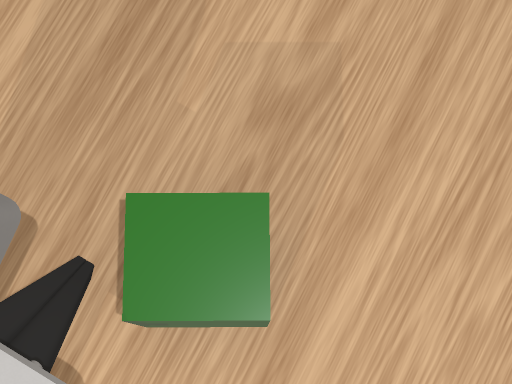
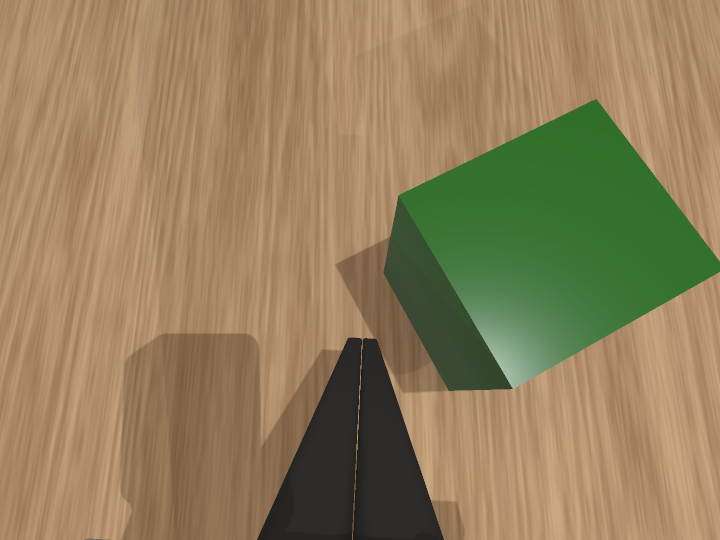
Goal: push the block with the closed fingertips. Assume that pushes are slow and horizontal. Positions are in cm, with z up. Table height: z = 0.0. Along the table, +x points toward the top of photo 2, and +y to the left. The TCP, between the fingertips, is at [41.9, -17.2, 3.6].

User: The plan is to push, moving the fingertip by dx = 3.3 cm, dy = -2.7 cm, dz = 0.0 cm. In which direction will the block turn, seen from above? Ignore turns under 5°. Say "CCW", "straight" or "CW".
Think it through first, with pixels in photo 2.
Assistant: The push goes from [361, 348] to [449, 241].
In photo 2, it goes mostly up.
The center of mass is at [509, 271].
The push's line passes left of the center of mass.
Pushing up, left of the center of mass, turns it clockwise.
Answer: CW

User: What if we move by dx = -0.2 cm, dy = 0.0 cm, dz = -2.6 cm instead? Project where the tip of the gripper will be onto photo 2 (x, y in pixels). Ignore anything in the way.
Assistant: [361, 361]

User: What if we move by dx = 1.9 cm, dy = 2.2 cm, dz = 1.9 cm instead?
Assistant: [277, 269]

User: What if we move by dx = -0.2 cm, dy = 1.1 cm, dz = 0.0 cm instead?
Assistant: [325, 355]

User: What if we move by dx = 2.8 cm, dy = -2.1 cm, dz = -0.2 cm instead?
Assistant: [429, 260]
